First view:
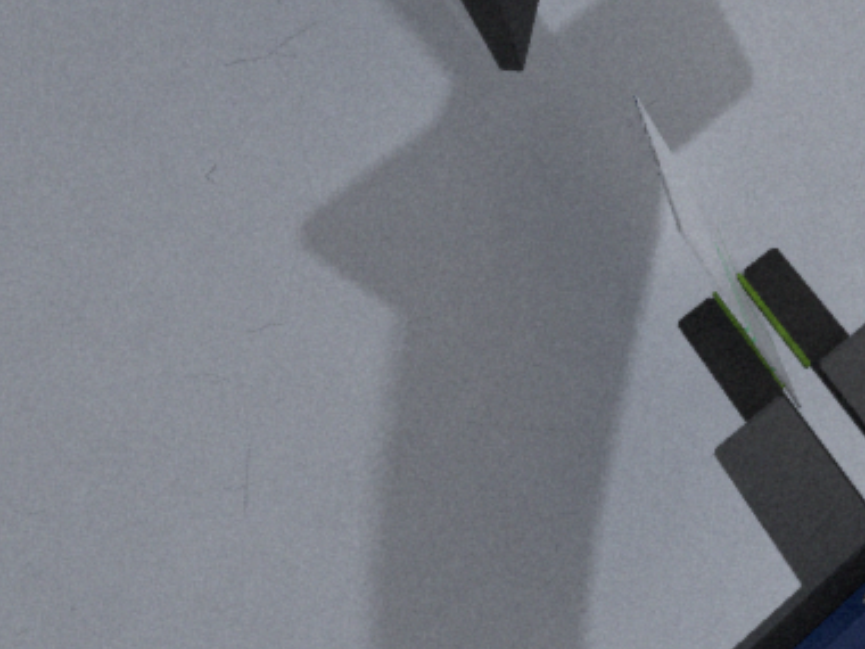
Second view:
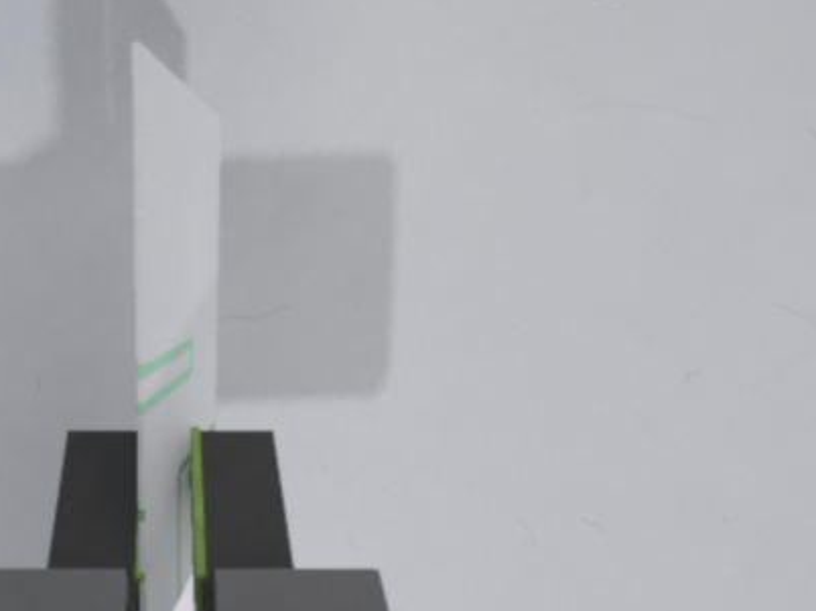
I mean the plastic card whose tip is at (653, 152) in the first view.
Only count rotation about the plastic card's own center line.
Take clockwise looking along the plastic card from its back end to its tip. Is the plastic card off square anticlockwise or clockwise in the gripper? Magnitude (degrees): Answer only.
14° anticlockwise
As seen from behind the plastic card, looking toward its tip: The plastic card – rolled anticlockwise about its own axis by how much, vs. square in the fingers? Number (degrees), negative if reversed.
+14
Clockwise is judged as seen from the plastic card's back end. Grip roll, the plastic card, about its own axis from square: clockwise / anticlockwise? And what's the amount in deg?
14° anticlockwise
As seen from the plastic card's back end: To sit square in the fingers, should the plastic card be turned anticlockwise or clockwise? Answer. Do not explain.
Clockwise
